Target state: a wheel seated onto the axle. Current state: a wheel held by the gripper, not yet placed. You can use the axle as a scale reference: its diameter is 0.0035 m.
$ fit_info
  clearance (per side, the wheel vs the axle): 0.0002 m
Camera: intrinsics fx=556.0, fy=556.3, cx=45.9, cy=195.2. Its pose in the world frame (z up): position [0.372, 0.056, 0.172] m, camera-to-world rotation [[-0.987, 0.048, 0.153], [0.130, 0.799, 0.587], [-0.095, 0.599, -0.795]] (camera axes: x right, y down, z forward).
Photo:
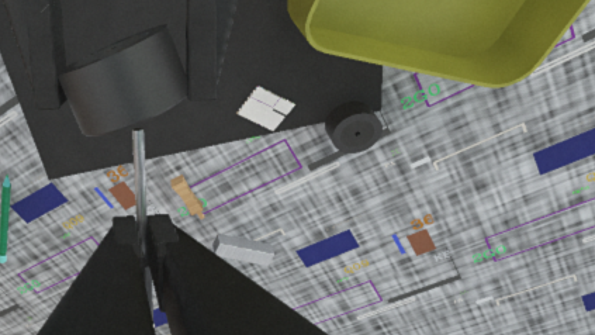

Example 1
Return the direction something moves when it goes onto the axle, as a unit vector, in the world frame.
[0.00, 0.96, 0.29]
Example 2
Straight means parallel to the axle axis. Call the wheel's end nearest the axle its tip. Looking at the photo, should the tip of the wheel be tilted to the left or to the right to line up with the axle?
To the left.
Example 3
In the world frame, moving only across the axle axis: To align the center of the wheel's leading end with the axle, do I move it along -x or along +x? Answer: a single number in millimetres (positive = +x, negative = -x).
-0.4
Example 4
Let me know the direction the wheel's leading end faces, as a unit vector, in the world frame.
[-0.32, 0.91, 0.27]
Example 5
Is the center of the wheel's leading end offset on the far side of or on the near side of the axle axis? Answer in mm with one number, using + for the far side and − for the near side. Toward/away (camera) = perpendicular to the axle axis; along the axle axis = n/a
-0.2
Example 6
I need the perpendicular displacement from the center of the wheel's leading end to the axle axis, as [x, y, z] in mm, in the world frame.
[-0.4, 0.0, -0.2]
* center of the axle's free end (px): (137, 129)
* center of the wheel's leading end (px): (135, 112)
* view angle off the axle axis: 77 degrees
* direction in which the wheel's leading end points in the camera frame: [0.41, 0.87, 0.27]
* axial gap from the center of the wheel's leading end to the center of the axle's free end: 5.4 mm
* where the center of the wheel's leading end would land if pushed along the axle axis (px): (136, 129)
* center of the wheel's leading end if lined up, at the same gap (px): (137, 111)
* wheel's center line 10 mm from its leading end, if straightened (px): (134, 78)
